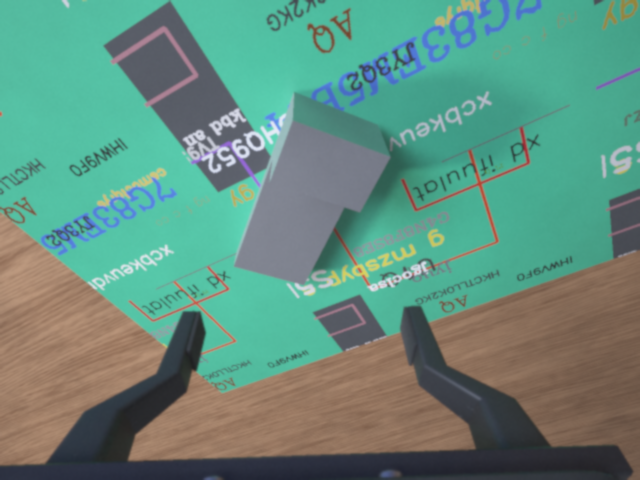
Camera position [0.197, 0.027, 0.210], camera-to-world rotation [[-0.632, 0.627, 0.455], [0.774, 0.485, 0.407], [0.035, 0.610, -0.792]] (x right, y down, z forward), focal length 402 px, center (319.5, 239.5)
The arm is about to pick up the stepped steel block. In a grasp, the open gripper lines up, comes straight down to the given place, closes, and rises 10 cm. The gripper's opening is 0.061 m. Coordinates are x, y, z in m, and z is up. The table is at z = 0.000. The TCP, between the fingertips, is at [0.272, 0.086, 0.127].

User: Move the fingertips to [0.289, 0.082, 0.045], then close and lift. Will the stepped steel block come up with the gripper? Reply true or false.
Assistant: false

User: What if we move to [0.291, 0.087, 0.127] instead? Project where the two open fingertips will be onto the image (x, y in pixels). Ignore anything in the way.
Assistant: [180, 353] and [364, 348]

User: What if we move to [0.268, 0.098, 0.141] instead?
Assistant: [240, 368] and [451, 362]

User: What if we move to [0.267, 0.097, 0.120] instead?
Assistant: [247, 310] and [433, 306]

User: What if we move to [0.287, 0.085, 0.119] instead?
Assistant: [184, 325] and [364, 321]

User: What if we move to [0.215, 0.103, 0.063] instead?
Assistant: [350, 133] and [506, 131]

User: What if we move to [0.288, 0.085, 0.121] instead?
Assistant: [181, 332] and [362, 328]

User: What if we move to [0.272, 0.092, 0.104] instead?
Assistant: [231, 278] and [400, 275]

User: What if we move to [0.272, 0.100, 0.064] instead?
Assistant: [260, 226] and [396, 224]
